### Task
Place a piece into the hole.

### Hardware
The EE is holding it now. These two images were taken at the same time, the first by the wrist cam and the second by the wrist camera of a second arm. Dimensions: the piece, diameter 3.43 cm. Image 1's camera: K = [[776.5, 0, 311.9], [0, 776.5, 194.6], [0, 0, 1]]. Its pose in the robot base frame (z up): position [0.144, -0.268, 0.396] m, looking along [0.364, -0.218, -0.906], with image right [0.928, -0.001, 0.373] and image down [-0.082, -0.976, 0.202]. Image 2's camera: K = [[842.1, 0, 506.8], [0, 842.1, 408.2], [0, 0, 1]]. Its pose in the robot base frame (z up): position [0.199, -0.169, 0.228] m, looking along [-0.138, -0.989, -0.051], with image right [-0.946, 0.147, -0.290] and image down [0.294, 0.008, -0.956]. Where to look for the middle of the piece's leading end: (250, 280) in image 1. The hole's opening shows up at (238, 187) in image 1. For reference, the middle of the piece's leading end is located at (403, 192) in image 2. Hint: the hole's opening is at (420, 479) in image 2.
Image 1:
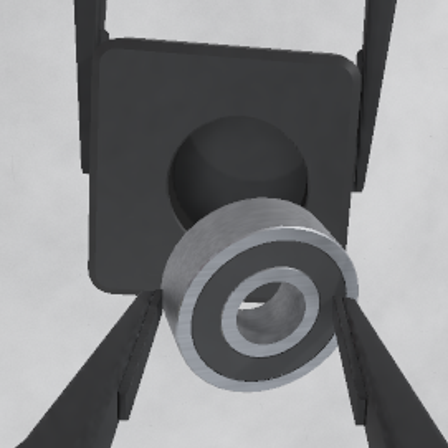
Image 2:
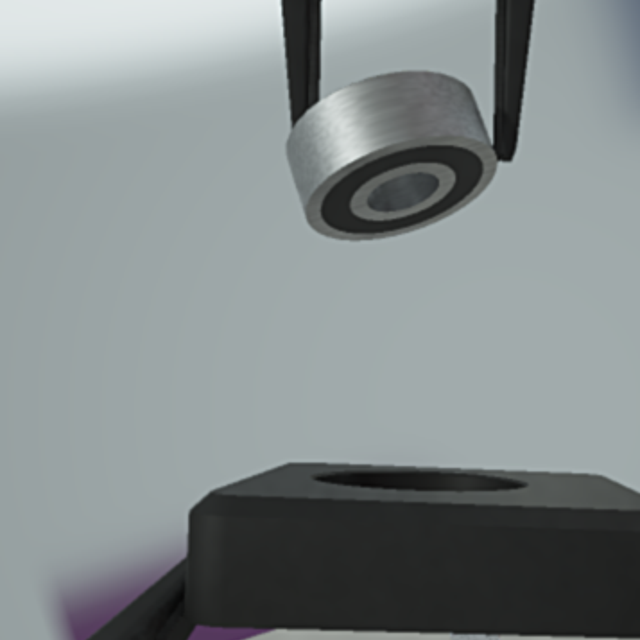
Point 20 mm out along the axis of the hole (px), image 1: (233, 205)
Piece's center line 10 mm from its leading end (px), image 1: (268, 307)
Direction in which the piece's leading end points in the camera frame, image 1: [-0.37, -0.41, 0.83]
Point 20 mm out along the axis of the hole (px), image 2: (426, 358)
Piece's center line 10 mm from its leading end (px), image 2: (385, 141)
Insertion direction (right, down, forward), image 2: [-0.05, 1.00, 0.00]
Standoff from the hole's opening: 49 mm
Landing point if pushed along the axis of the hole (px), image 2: (390, 474)
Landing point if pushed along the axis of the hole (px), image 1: (258, 217)

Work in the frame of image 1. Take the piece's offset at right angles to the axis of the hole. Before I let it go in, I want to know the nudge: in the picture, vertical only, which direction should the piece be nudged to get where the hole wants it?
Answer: Up

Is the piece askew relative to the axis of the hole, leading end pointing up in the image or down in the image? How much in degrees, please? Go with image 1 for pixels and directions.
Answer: Up, 13°

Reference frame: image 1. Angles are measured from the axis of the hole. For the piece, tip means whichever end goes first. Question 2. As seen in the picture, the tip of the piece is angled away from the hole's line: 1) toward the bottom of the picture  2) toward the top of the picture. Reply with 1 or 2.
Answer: 2

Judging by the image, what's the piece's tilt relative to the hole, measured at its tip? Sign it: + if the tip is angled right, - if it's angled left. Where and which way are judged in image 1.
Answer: -20°
